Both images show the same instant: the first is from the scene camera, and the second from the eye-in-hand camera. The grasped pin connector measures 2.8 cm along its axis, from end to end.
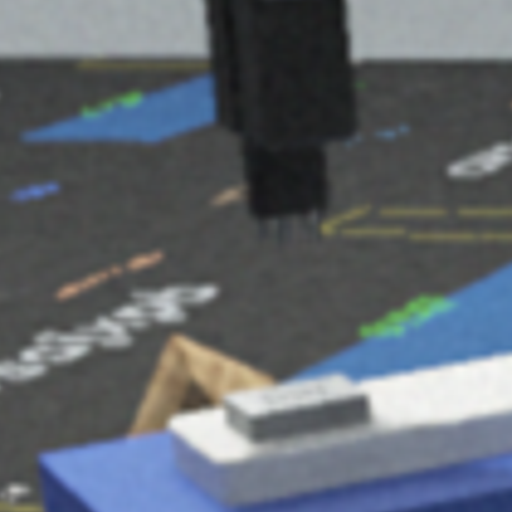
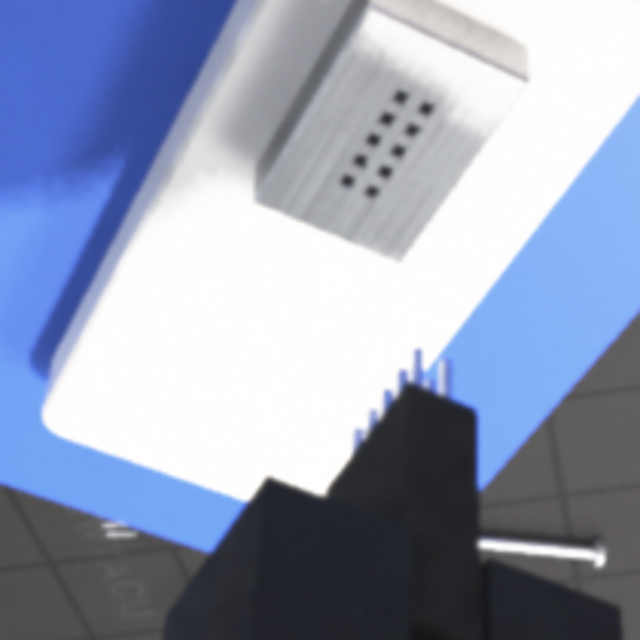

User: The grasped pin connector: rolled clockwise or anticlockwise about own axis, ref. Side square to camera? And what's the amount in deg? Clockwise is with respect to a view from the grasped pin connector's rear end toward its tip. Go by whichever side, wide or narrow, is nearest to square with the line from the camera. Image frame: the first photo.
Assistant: Can't tell exactly from this view: probably between 5° anticlockwise and 44° anticlockwise. A closer look or another angle would help.

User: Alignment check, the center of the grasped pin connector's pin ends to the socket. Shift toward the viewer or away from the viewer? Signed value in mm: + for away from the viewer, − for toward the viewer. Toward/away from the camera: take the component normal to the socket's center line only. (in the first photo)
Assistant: -4.0

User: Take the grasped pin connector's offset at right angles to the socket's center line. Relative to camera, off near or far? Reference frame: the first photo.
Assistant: Far

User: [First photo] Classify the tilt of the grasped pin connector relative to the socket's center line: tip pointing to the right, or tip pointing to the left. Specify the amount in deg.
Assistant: 0°
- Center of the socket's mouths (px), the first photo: (295, 394)
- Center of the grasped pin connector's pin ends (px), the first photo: (292, 243)
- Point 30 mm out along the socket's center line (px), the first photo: (279, 235)
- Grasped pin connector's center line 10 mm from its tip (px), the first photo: (287, 189)
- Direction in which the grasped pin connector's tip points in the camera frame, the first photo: [0.05, 0.95, 0.32]
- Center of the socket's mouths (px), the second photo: (386, 146)
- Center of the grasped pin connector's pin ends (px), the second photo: (400, 396)
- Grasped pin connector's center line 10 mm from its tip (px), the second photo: (398, 487)
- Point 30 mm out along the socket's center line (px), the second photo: (385, 379)
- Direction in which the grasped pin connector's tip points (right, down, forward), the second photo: [0.05, -0.76, 0.65]
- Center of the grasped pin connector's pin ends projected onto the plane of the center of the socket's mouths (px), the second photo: (399, 186)
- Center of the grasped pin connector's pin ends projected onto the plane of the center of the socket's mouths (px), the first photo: (307, 387)

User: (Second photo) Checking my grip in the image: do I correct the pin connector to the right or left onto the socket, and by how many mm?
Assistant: Left, 1.2 mm

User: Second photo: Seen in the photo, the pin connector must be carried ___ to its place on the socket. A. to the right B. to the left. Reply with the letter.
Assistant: B
